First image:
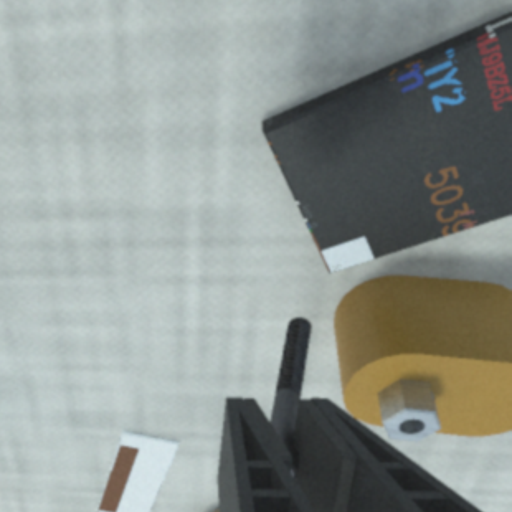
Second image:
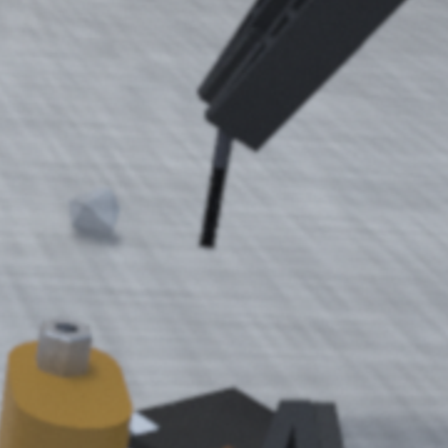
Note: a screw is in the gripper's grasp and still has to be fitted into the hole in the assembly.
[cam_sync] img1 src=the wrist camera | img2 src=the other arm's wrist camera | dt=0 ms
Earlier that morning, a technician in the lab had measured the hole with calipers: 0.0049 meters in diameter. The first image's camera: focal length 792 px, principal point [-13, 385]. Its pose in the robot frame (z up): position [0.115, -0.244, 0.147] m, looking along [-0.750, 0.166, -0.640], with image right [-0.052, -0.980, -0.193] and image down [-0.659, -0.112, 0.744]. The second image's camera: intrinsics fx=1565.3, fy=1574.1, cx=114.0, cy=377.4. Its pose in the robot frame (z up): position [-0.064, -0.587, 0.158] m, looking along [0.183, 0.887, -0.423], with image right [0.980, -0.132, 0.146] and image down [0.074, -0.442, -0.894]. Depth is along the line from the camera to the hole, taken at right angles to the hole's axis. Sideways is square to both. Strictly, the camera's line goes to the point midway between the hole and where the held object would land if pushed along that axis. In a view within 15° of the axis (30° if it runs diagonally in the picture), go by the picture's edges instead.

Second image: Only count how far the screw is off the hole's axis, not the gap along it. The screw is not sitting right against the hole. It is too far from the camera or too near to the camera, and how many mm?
Too far from the camera, by 36.4 mm.

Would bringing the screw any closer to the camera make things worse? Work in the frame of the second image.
No

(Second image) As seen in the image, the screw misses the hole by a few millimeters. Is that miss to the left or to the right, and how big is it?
To the right, 26.0 mm

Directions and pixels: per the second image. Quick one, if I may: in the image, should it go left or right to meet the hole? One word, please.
left

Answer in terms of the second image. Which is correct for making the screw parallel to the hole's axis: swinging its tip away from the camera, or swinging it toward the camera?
Away

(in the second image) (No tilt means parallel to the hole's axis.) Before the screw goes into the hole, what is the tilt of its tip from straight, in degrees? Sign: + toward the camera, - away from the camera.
+9.9°
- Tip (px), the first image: [299, 325]
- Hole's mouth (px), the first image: [411, 426]
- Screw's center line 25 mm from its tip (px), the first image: [281, 430]
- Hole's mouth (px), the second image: [66, 327]
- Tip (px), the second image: [206, 247]
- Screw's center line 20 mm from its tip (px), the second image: [221, 156]
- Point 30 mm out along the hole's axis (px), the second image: [87, 185]
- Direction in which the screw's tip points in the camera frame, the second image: [-0.15, 0.95, 0.26]
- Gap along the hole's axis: 8.5 mm
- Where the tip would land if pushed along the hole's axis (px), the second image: [199, 283]
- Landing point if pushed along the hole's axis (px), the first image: [296, 292]

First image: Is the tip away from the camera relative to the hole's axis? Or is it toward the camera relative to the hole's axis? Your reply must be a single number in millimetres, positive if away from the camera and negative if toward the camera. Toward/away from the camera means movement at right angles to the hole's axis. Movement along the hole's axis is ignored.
-41.7

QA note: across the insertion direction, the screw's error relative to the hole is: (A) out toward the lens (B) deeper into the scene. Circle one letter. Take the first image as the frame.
A
